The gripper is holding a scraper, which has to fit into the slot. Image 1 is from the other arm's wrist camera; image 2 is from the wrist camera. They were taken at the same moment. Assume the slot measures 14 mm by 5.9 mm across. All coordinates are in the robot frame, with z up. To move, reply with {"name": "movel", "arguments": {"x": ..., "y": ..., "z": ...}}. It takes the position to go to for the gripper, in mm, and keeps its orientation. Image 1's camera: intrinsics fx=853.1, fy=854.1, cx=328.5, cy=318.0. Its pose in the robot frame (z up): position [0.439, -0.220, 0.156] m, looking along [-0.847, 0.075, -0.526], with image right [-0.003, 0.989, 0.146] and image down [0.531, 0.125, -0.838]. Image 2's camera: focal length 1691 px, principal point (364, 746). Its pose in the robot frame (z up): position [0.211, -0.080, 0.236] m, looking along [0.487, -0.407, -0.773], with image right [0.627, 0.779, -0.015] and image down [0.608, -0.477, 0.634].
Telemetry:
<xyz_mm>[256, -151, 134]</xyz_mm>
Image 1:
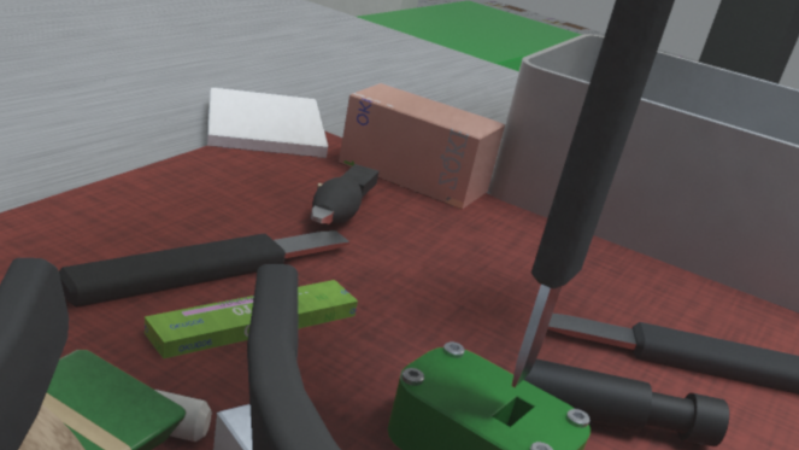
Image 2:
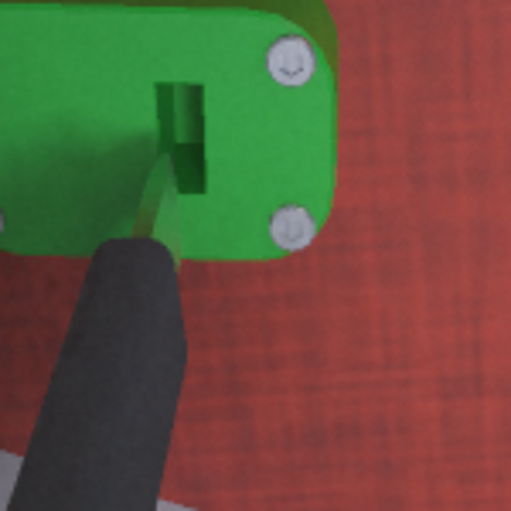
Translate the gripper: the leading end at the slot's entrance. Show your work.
Now at [256, -151, 134]
Move by [-2, 2, -12]
x: 256 - 2 = 254
y: -151 + 2 = -149
z: 134 - 12 = 122
So: {"name": "movel", "arguments": {"x": 254, "y": -149, "z": 122}}
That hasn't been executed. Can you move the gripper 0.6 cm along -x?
{"name": "movel", "arguments": {"x": 250, "y": -151, "z": 134}}
